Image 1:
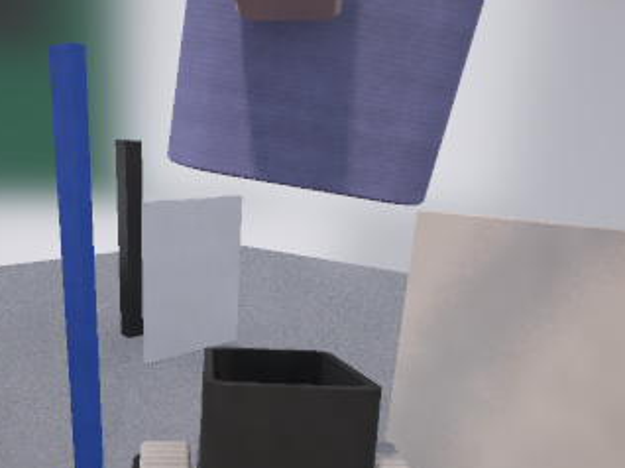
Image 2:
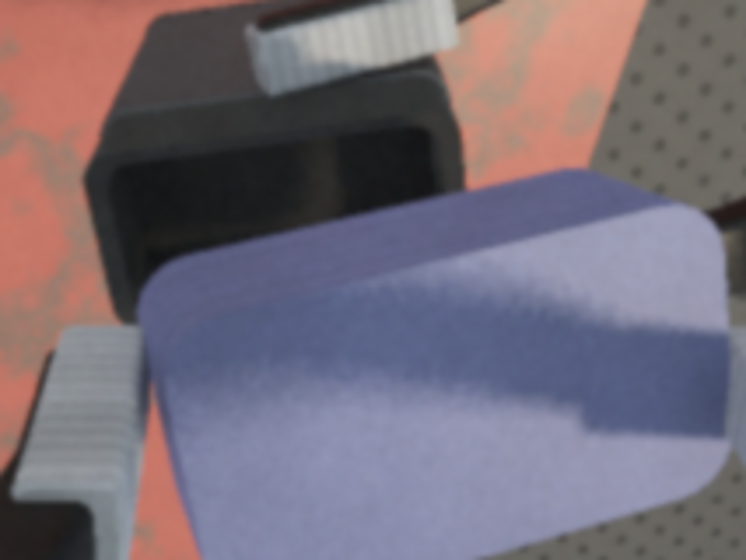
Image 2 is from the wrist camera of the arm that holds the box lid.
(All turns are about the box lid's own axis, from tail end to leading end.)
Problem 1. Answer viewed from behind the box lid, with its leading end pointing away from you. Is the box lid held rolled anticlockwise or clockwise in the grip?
Anticlockwise
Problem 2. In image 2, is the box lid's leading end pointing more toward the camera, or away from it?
Away
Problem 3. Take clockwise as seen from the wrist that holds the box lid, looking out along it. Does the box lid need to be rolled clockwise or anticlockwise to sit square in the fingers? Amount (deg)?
Clockwise, 11°
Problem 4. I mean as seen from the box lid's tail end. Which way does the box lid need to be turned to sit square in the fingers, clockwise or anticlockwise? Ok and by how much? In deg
Clockwise, 11°
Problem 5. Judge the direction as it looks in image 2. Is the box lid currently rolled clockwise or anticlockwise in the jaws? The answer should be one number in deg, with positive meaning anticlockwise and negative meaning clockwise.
11
